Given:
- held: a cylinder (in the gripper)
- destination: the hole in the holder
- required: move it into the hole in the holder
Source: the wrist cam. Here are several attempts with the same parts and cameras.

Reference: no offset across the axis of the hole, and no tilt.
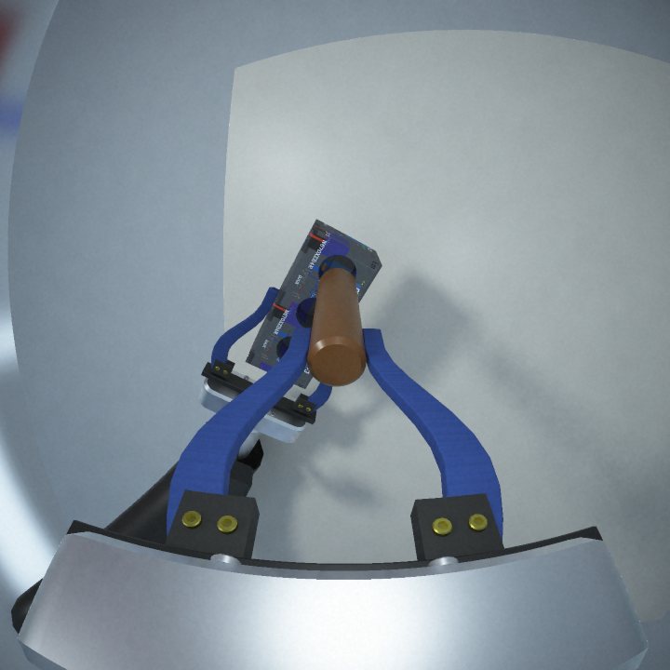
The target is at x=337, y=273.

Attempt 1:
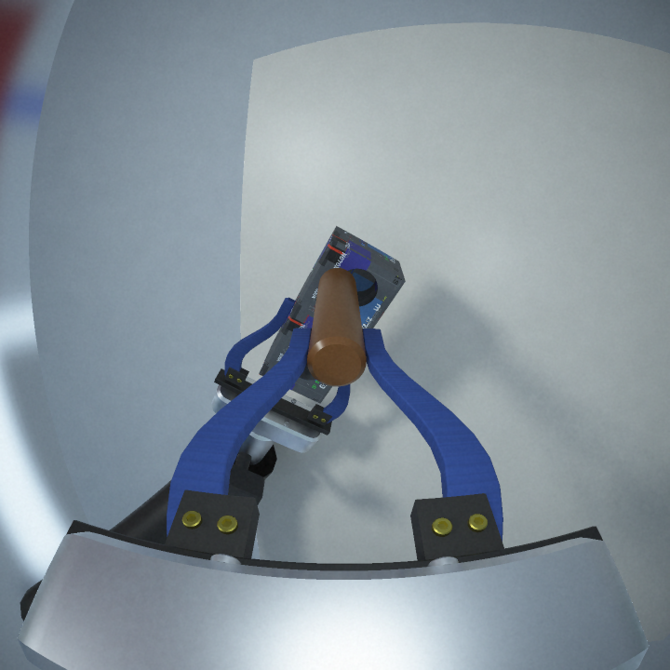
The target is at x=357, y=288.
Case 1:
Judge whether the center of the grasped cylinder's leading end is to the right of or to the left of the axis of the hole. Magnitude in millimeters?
left, 12 mm
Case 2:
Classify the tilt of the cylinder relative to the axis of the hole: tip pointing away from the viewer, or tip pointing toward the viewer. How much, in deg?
away, 2°
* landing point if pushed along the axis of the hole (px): x=338, y=281

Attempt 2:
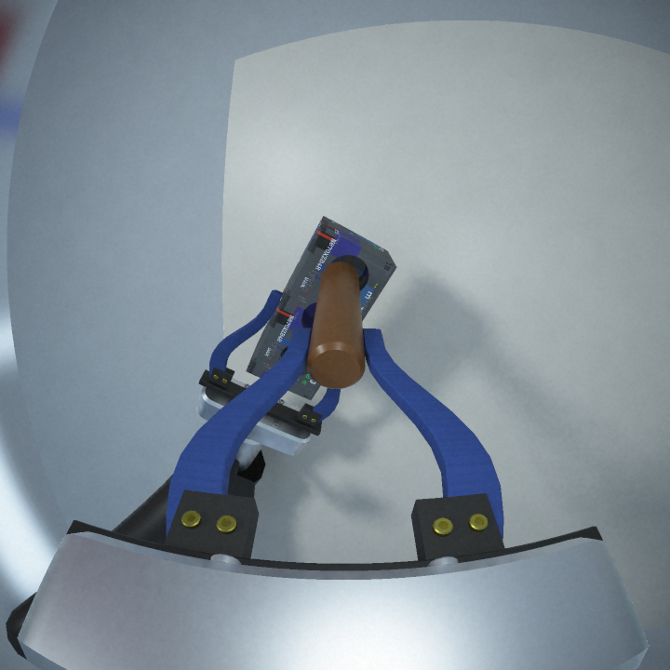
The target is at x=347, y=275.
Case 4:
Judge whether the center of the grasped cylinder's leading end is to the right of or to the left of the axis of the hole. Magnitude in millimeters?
left, 5 mm
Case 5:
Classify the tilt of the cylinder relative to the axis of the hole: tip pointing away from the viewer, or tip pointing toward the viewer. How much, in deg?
toward, 4°
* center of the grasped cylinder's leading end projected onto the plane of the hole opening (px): x=340, y=276

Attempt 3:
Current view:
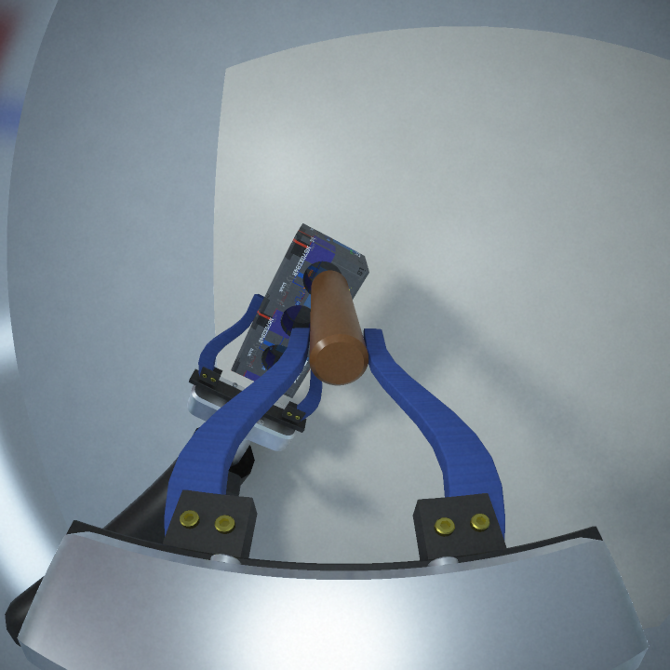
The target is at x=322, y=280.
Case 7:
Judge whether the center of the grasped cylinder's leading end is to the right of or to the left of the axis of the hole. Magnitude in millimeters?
right, 5 mm
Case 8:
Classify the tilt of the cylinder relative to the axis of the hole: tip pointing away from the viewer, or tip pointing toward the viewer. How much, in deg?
away, 2°
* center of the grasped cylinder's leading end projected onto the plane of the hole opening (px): x=330, y=280

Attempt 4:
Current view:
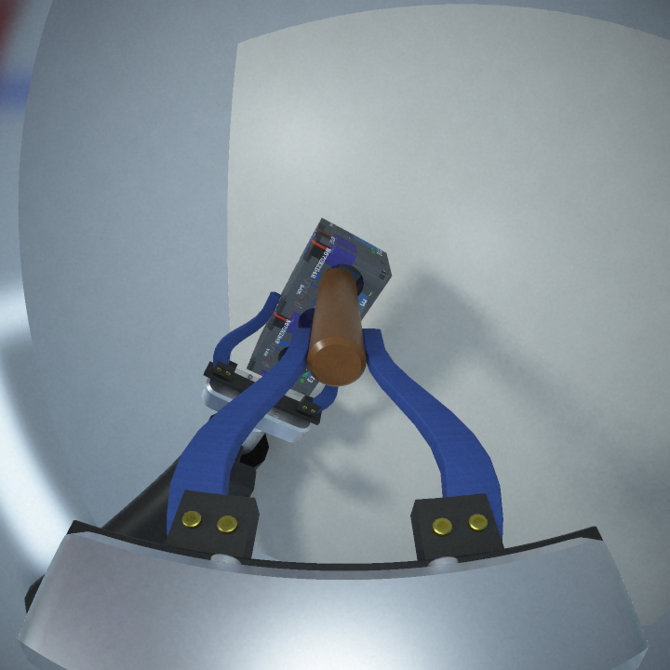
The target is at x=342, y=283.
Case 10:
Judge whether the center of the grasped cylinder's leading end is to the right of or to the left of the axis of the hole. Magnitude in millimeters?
left, 3 mm
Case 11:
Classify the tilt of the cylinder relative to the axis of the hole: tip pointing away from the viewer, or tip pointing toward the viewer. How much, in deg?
away, 6°
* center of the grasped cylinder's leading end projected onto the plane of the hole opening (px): x=337, y=283
